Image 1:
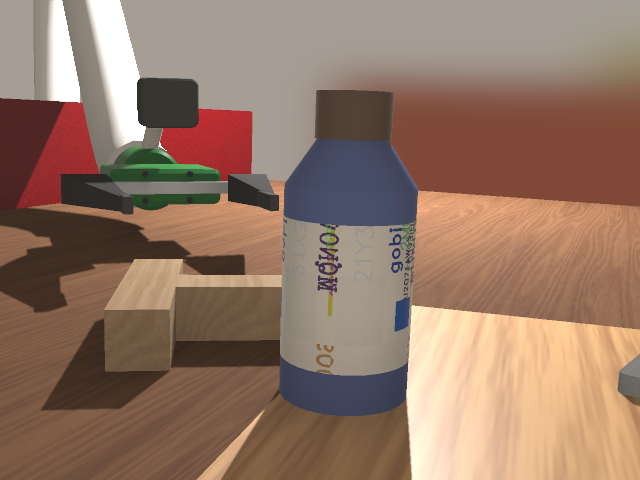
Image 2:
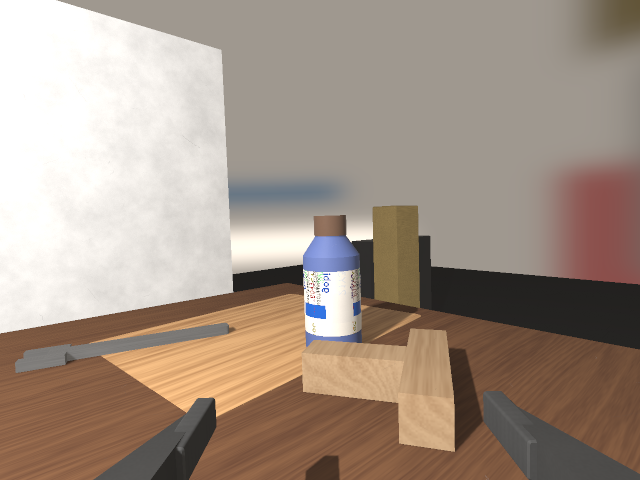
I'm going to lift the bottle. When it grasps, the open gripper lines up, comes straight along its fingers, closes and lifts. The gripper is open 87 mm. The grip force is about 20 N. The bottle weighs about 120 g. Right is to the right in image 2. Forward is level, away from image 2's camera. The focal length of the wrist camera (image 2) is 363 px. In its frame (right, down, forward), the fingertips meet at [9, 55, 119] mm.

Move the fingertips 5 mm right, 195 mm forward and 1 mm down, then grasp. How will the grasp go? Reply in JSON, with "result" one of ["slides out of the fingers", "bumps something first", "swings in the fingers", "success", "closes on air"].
{"result": "success"}
